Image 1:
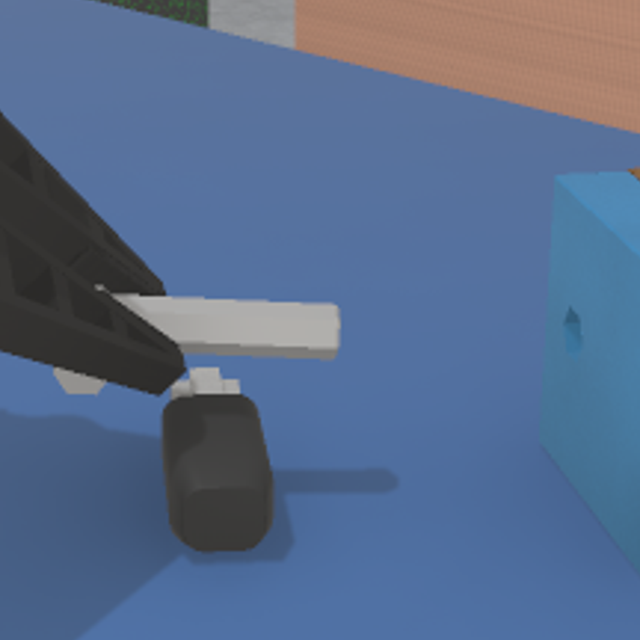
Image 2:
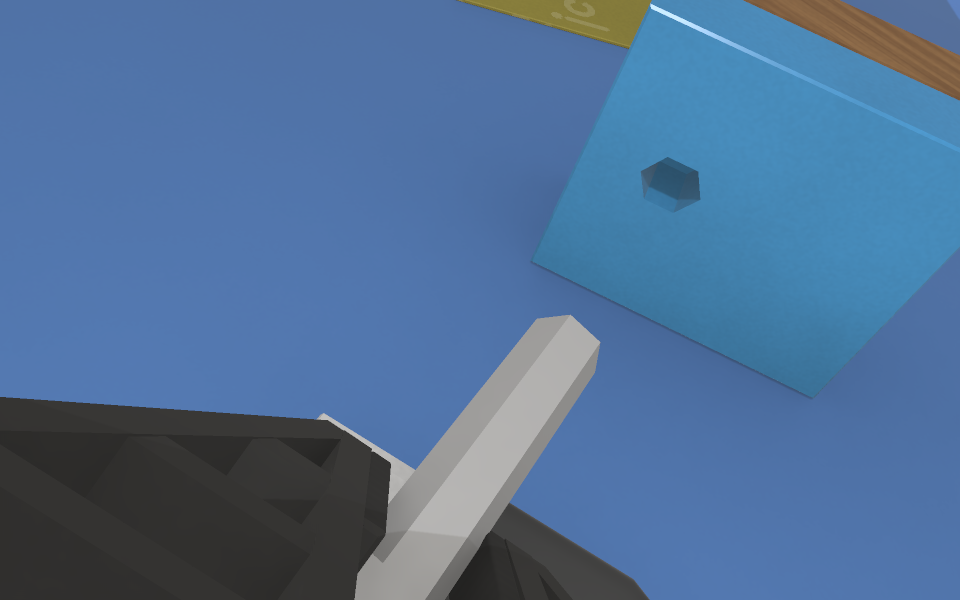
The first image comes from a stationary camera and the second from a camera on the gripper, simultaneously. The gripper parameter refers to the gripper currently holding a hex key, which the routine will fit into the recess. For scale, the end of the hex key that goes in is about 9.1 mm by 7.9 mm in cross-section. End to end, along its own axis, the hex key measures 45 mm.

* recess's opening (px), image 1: [573, 334]
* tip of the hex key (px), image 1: [337, 332]
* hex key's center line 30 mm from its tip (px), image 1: [153, 324]
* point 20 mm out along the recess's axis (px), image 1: [456, 342]
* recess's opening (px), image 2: [670, 185]
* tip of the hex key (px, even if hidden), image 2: [567, 342]
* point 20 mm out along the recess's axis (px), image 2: [639, 268]
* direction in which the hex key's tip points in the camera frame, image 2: [0.47, -0.52, 0.71]
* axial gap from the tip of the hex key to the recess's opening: 38.8 mm
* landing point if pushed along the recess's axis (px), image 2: [642, 165]
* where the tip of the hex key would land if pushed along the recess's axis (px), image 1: [563, 317]
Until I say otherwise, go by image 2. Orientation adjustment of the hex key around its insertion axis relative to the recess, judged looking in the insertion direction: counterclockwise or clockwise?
counterclockwise
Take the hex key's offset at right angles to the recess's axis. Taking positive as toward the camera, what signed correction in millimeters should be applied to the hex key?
-1.7 mm
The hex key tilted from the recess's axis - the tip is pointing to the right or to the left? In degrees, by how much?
right, 9 degrees
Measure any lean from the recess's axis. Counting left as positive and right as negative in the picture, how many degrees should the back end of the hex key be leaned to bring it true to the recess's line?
-9°
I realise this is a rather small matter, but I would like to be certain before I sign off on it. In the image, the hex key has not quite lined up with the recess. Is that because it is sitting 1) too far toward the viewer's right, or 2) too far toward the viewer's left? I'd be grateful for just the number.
2
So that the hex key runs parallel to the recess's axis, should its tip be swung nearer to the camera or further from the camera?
nearer
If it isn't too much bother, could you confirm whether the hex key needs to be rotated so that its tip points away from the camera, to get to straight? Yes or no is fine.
No
